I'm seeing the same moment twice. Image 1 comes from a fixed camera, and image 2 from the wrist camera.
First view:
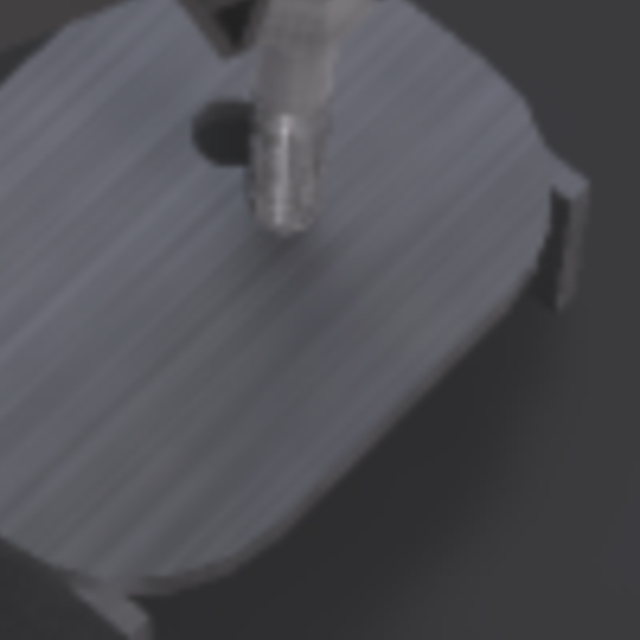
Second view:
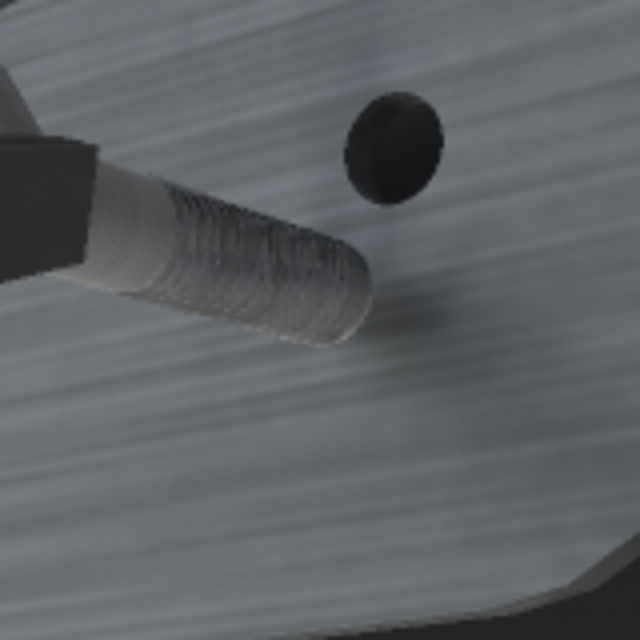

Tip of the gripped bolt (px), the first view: (283, 200)
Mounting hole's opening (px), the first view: (231, 133)
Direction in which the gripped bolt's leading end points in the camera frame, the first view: [-0.03, 0.57, 0.82]
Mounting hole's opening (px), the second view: (393, 148)
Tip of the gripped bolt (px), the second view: (328, 294)
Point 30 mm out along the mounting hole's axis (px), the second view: (136, 46)
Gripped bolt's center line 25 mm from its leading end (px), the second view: (109, 227)
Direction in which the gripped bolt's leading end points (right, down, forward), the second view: [0.61, 0.20, 0.76]
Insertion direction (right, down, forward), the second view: [0.62, 0.20, 0.76]
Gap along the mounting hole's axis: 3.6 mm
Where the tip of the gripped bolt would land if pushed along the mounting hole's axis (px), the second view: (356, 302)
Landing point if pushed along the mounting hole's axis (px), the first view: (282, 218)
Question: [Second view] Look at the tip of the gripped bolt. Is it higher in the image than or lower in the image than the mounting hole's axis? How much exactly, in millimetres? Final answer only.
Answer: Lower, 11.3 mm
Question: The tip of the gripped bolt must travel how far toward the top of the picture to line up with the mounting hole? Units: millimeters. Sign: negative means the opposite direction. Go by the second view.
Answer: 11.3
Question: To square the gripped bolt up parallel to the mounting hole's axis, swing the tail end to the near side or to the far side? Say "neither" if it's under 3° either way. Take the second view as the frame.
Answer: neither
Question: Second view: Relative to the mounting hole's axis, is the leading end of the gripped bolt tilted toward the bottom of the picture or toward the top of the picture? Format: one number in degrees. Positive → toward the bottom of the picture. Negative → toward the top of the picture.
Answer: 0.0
